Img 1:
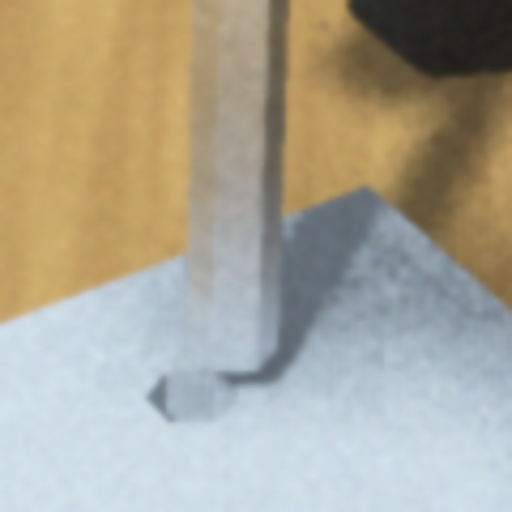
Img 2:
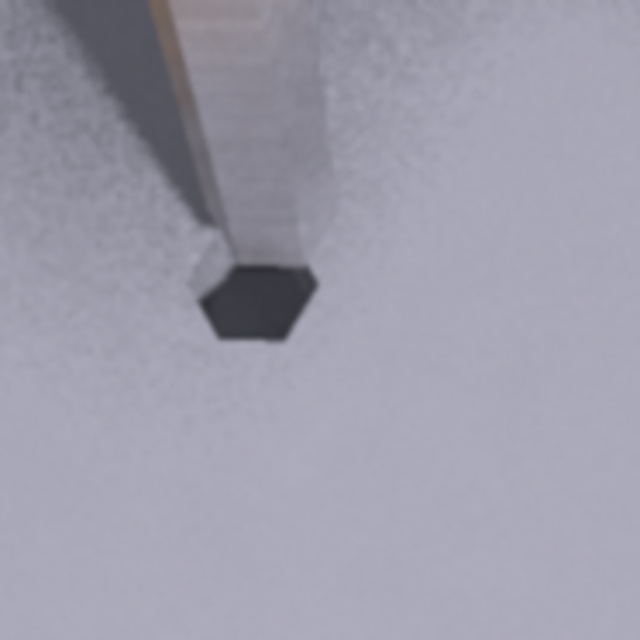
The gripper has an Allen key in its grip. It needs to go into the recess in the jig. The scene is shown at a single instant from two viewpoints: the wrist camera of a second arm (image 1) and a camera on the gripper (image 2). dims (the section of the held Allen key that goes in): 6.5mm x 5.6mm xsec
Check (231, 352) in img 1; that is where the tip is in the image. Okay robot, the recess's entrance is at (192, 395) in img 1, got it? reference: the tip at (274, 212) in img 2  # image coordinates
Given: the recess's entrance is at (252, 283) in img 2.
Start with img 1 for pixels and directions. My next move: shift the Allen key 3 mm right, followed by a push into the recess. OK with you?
Not yet. That move goes the wrong way. Tilt the Allen key's back end 2° towards the camera, pivoting on its tip. Shift the Allen key 3 mm left. Then slide it straight in.
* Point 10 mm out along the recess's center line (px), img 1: (193, 283)
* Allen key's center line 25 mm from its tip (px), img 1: (239, 49)
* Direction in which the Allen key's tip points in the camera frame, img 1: [-0.01, 0.80, 0.60]
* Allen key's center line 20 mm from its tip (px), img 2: (238, 42)
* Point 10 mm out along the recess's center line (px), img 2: (240, 220)
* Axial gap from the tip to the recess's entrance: 4 mm
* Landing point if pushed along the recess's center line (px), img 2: (278, 235)
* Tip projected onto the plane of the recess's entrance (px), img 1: (231, 393)
